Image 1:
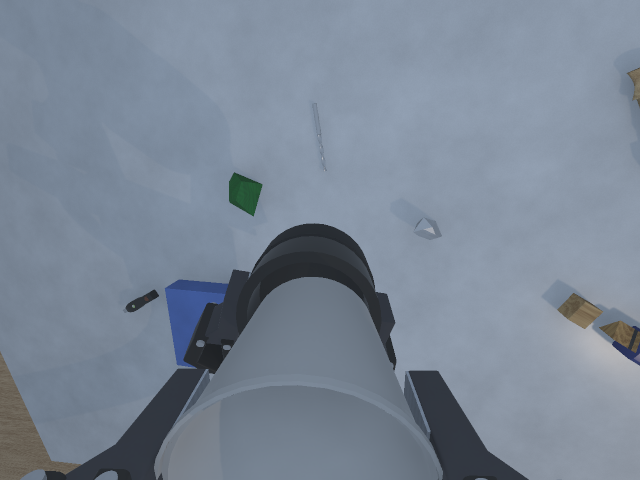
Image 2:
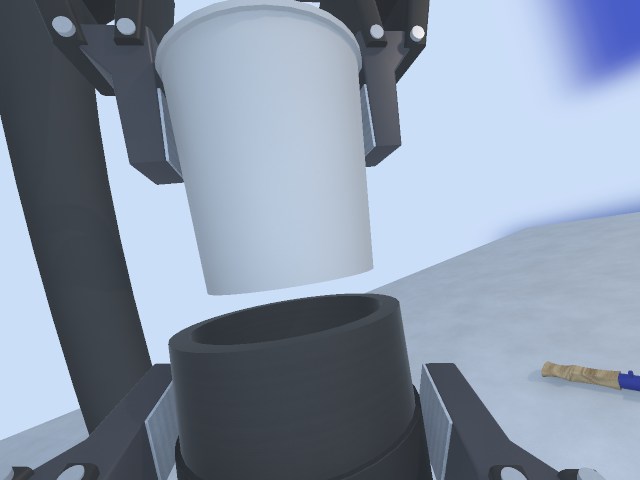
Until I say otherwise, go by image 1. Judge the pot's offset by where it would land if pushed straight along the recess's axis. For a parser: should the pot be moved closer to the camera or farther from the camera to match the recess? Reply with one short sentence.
It should be moved farther from the camera.

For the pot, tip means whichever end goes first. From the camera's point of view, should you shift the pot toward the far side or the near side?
The far side

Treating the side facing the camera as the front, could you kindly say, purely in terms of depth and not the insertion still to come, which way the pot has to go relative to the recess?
Toward the back

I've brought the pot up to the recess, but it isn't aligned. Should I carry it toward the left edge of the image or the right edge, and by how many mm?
The left edge, 2.9 mm
